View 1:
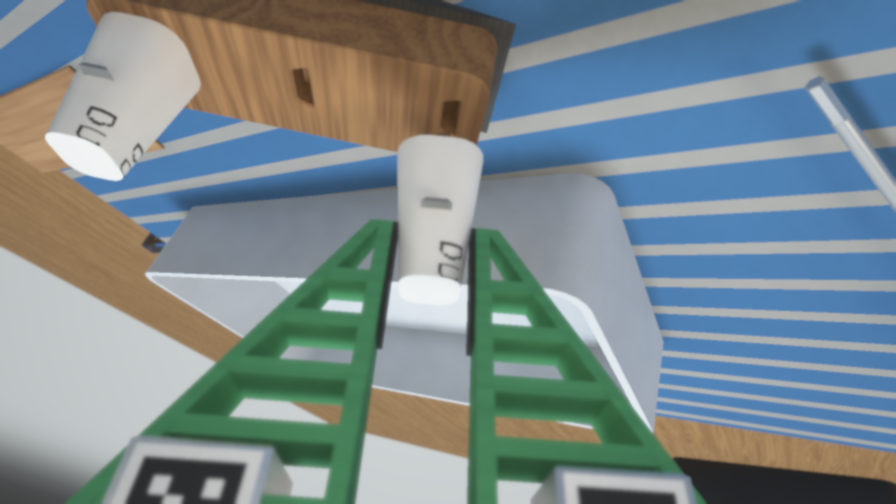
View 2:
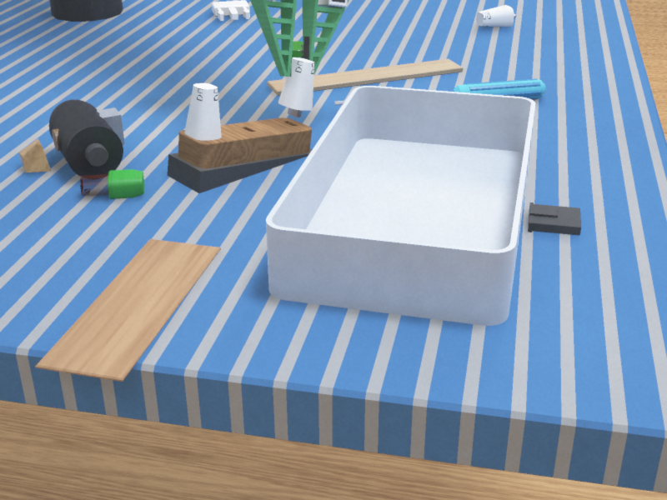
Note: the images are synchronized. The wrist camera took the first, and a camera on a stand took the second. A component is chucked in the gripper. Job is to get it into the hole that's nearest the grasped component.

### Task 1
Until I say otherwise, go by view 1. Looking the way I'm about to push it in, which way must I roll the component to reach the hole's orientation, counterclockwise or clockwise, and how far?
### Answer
Clockwise, 3°.
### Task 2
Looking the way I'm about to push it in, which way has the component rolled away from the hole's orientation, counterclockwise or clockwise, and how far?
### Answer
Counterclockwise, 3°.
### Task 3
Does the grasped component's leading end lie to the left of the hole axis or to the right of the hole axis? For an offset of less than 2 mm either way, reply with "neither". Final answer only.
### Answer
neither
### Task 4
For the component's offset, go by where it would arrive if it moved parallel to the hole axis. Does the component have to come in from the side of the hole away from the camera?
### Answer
Yes
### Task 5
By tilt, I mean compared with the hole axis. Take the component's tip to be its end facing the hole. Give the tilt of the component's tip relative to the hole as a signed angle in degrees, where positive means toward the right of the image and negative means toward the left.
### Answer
-6°
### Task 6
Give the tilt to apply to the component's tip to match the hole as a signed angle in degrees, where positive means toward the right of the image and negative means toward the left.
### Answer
+6°
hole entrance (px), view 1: (449, 118)
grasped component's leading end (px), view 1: (441, 146)
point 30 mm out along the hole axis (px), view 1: (423, 234)
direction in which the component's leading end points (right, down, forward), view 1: [0.06, -0.88, 0.47]
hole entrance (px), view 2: (290, 123)
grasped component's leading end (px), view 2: (293, 115)
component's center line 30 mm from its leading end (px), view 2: (302, 67)
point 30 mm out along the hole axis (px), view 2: (294, 75)
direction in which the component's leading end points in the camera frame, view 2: [-0.19, 0.93, 0.32]
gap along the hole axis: 0.0059 m
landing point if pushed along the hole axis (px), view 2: (292, 124)
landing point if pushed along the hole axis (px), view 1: (445, 126)
